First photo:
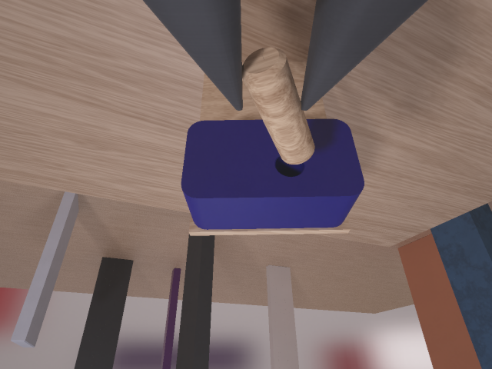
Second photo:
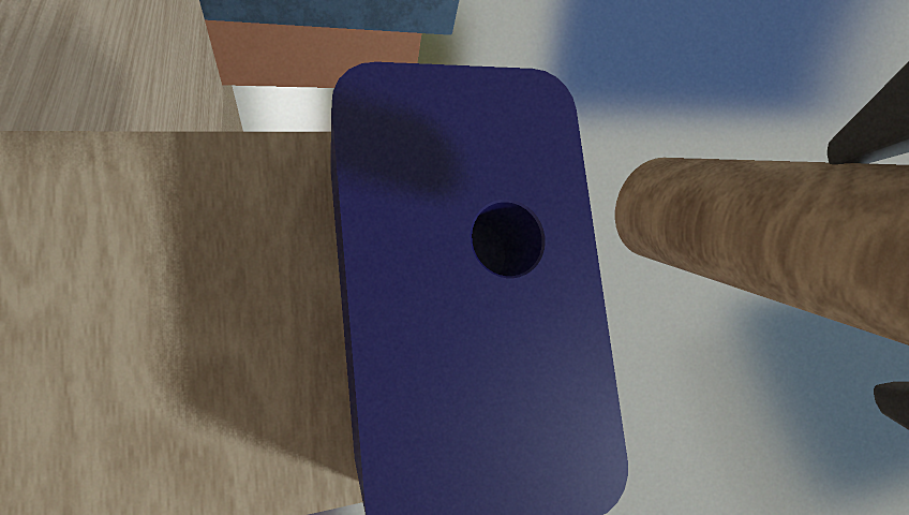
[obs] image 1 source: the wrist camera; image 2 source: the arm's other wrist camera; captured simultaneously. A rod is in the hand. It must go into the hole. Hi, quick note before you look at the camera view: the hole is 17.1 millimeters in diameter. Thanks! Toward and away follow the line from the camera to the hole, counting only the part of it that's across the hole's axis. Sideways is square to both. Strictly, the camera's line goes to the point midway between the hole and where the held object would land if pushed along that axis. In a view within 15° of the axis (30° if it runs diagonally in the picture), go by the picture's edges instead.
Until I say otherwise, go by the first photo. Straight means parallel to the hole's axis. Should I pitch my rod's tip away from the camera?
No.
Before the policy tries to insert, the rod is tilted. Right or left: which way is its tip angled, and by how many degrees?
Right, 20 degrees
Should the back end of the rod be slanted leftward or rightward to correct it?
It should be slanted rightward.
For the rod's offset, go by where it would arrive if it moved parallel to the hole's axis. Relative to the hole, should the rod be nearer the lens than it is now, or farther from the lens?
Farther
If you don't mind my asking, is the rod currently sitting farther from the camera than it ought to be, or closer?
closer
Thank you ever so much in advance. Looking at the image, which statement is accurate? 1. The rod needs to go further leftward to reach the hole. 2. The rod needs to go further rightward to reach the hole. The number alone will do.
1
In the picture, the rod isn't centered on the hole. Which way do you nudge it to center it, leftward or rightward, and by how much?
Leftward, 2.9 mm
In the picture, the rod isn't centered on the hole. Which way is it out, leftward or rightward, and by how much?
Rightward, 2.9 mm
